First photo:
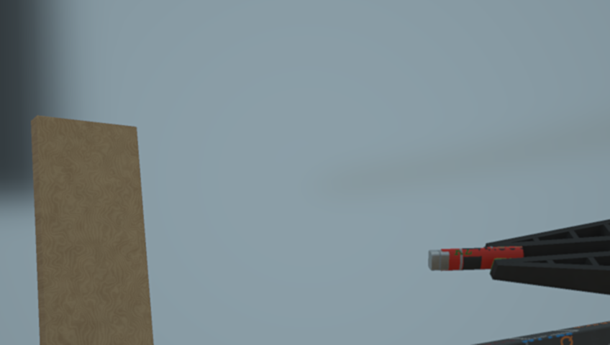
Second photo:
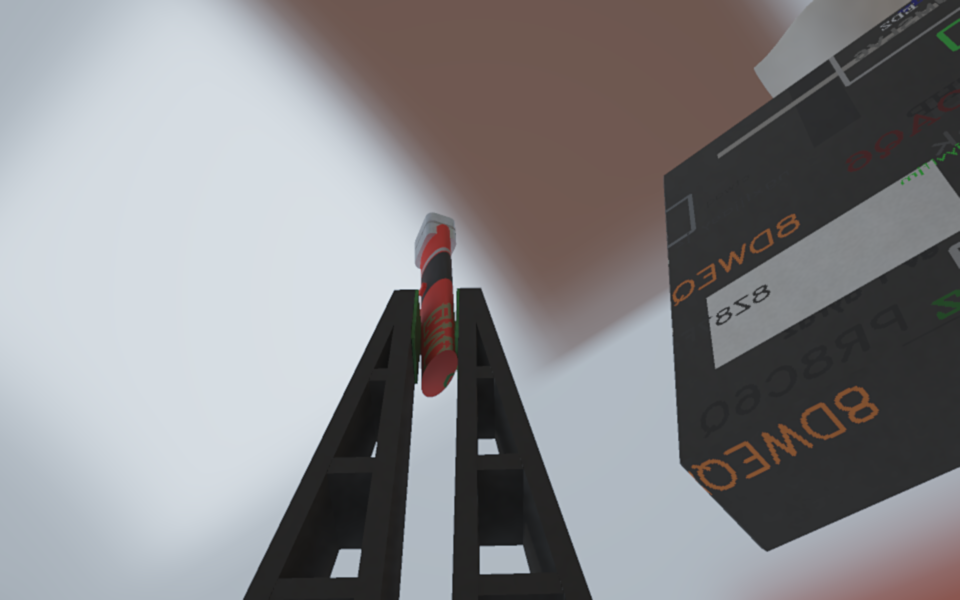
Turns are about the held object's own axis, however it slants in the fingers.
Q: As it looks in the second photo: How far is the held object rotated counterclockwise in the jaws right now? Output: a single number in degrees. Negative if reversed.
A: -24

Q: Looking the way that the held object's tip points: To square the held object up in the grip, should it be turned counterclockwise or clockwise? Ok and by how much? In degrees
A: Counterclockwise, 24°
